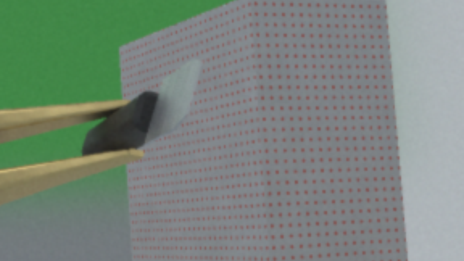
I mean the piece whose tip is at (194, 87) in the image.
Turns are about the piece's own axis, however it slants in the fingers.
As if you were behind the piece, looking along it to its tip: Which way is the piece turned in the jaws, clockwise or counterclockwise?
counterclockwise
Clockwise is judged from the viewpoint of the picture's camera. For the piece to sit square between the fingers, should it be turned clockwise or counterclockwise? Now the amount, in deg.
18° counterclockwise
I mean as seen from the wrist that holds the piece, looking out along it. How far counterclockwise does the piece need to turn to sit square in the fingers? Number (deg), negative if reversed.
-18
